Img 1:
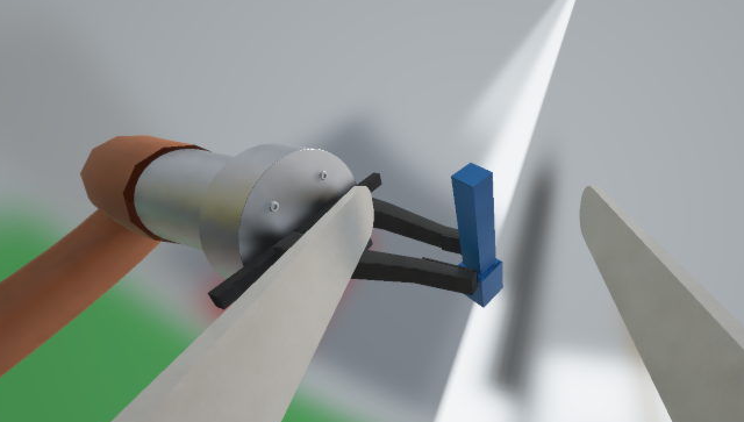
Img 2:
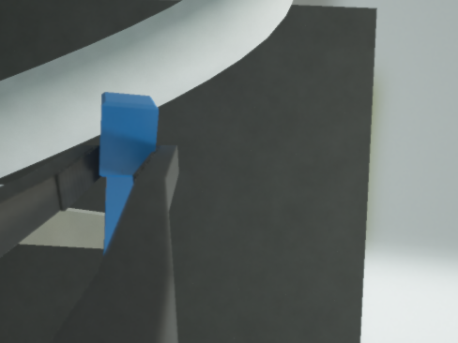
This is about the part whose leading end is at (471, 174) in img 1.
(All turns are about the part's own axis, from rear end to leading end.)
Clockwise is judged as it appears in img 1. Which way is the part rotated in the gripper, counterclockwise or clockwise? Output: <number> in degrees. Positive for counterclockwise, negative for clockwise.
-20
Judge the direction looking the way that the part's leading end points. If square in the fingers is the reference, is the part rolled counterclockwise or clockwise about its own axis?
counterclockwise
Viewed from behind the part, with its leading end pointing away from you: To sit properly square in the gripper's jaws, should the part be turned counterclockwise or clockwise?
clockwise
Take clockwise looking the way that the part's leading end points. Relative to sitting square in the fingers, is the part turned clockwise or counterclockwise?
counterclockwise
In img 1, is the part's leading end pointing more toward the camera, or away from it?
toward
